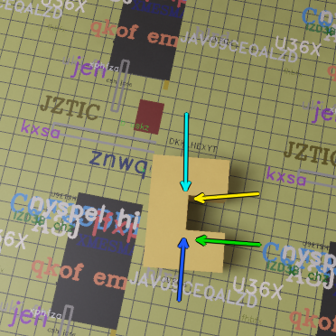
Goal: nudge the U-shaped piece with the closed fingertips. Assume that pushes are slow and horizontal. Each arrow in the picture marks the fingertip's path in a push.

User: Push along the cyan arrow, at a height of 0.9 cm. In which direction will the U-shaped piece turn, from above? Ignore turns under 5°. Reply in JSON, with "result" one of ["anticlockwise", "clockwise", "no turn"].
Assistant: {"result": "no turn"}
